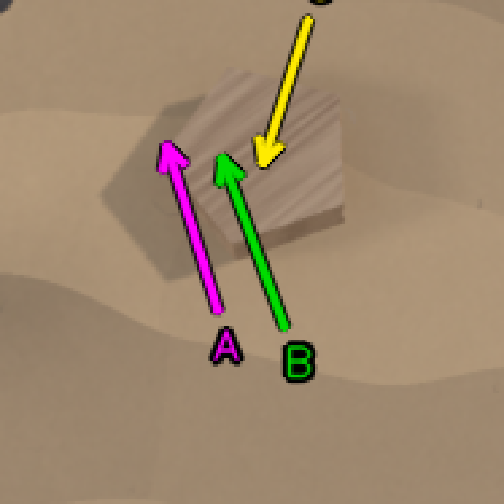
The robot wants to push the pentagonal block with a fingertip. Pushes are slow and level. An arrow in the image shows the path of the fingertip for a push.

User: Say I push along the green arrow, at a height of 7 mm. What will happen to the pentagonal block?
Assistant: It slides, and turns clockwise by about 50° (seen from above).
